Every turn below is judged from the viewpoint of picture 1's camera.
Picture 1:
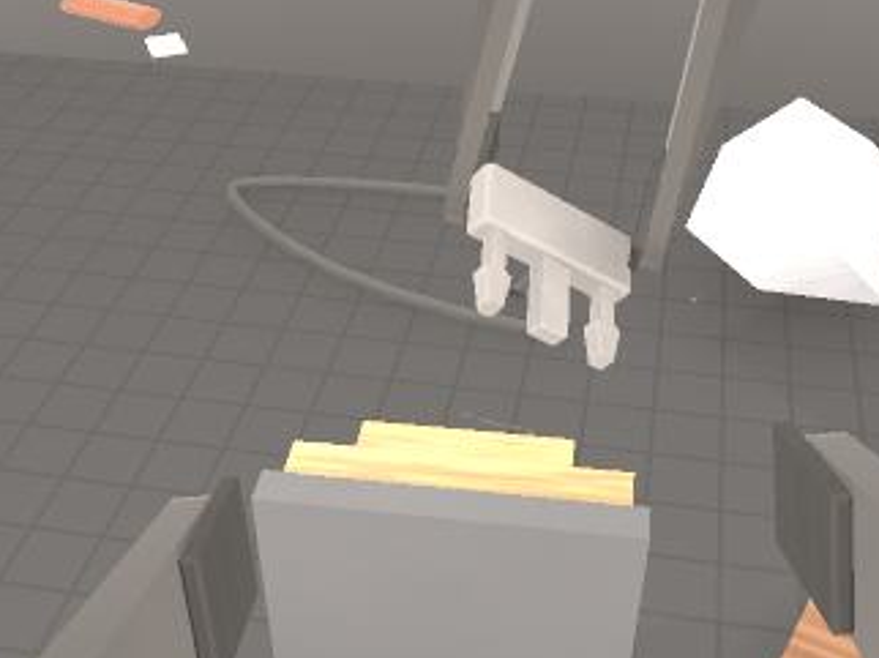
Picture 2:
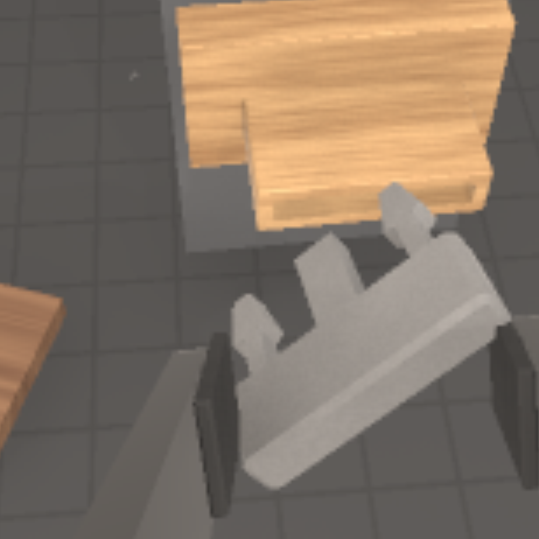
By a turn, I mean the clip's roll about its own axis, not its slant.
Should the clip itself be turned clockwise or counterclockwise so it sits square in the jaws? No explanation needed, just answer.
Counterclockwise
